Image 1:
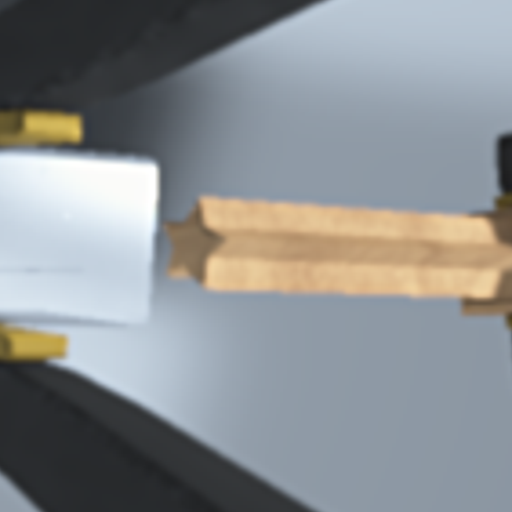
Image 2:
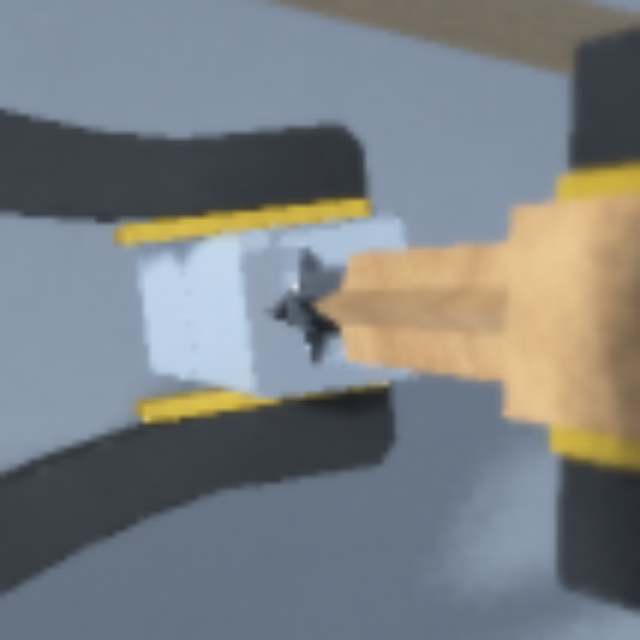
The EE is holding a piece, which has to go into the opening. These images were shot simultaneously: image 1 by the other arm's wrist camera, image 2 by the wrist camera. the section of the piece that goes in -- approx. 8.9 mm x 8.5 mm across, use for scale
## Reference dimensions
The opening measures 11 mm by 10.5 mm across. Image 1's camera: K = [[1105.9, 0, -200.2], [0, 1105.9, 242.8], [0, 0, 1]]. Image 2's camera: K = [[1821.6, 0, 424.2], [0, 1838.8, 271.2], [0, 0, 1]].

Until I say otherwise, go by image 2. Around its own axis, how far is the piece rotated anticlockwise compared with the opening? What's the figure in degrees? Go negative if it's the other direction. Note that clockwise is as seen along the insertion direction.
-9
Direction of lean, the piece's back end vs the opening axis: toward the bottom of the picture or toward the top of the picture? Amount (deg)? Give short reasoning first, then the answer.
Leading end at (363, 307)
50 mm back along its center line: (620, 315)
If it were straight, that would be at (620, 317)
The difference has a component of 1.6 px toward the top of the picture
At about 17.61 px/mm, that's 1.6 / 17.61 = 0.1 mm
Its back end leans asin(0.1 / 50) = 0° that way
=> 0°
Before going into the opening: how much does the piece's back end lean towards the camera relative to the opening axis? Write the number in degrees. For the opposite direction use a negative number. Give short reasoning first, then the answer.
Leading end at (363, 307)
50 mm back along its center line: (620, 315)
If it were straight, that would be at (620, 317)
The difference has a component of 0.2 px nearer to the camera
At about 15.88 px/mm, that's 0.2 / 15.88 = 0.0 mm
Its back end leans asin(0.0 / 50) = 0° that way
=> 0
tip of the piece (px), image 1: (188, 244)
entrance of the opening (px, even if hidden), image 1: (95, 239)
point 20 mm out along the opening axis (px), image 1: (255, 247)
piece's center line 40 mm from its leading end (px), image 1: (462, 258)
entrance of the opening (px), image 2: (329, 305)
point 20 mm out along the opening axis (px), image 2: (400, 308)
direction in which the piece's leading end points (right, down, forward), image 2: [-0.33, 0.01, 0.95]
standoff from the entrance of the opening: 11.0 mm
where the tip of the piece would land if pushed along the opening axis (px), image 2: (327, 306)
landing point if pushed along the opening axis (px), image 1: (97, 240)
